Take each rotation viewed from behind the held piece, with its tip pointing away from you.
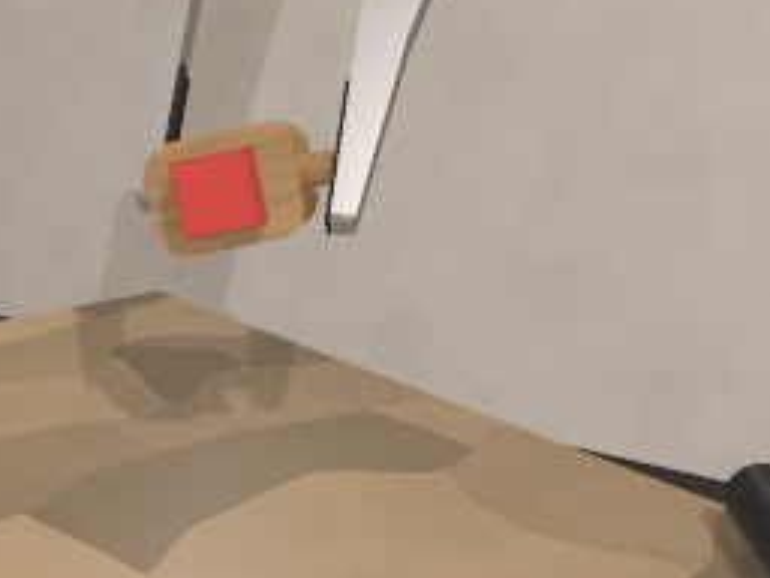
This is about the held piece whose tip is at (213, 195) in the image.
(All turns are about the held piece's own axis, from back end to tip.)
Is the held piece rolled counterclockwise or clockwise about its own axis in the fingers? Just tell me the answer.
clockwise
